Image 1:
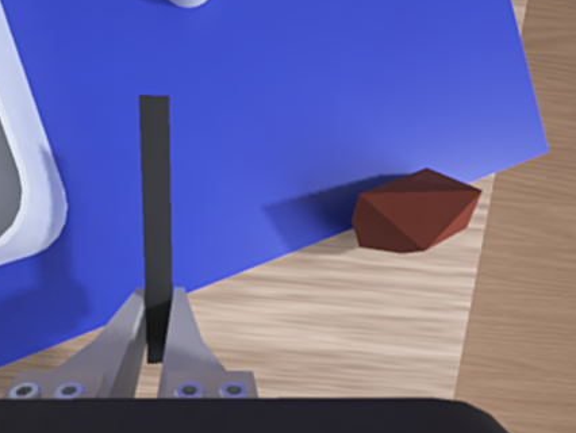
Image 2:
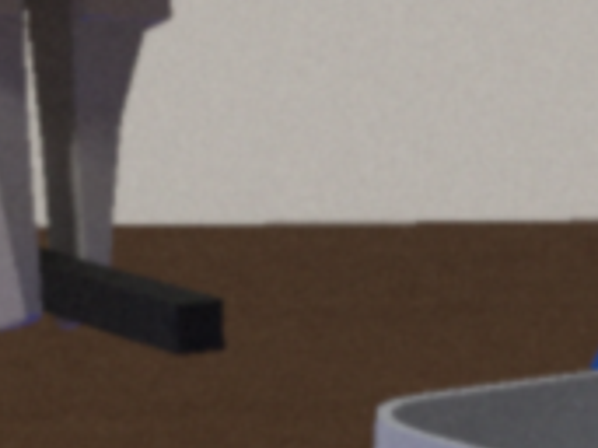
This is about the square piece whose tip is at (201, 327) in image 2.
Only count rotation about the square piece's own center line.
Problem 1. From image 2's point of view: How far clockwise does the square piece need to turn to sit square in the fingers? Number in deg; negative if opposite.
4

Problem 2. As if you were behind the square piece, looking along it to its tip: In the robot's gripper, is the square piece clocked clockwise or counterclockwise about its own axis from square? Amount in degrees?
clockwise, 4°

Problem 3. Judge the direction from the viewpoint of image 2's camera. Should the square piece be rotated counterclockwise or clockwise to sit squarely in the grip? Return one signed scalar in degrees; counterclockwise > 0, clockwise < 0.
-4
